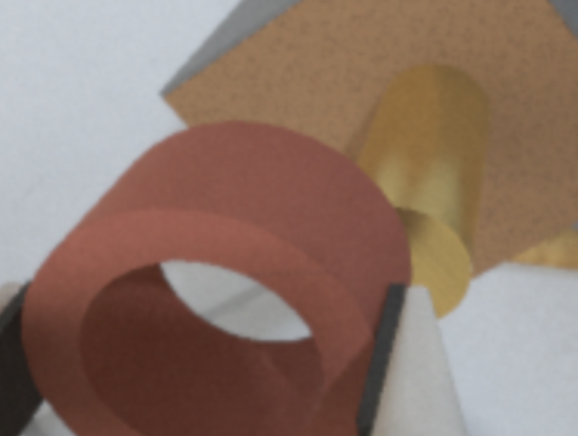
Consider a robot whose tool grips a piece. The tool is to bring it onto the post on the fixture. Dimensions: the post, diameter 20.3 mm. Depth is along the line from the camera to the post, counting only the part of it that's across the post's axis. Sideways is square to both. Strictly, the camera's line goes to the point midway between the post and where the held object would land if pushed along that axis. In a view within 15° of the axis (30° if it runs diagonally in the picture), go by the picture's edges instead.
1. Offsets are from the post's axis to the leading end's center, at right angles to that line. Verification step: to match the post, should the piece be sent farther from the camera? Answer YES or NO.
YES
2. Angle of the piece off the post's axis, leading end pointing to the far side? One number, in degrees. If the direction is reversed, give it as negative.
1.1
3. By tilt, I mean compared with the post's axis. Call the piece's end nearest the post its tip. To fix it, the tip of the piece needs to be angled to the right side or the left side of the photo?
It needs to be angled to the left side.
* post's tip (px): (397, 269)
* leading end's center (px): (260, 257)
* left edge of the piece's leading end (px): (111, 205)
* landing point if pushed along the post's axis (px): (275, 224)
